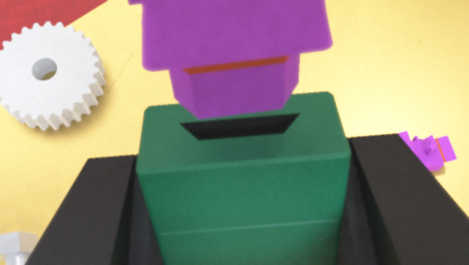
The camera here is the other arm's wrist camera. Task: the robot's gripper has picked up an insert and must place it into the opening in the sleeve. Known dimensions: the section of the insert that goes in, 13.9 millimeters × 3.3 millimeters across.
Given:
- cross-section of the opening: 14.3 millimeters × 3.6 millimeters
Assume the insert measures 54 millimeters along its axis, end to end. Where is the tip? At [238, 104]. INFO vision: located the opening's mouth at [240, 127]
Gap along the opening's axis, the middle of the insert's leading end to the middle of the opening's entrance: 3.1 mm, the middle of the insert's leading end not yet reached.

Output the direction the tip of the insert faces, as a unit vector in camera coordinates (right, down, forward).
[0.06, 0.58, 0.81]

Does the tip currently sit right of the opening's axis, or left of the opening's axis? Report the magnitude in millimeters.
0 mm

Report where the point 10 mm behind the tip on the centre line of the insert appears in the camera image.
[232, 19]

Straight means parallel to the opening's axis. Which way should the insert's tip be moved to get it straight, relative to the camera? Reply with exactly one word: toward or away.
toward

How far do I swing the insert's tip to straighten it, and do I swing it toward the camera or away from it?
6.0°, toward the camera

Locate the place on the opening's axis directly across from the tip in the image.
[238, 104]

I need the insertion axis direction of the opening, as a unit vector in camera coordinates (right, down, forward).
[0.07, 0.66, 0.75]

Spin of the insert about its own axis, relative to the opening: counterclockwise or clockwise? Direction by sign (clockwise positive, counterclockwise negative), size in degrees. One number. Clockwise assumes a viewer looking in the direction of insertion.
-3.8

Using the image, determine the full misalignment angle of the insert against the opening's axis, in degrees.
6.0 degrees
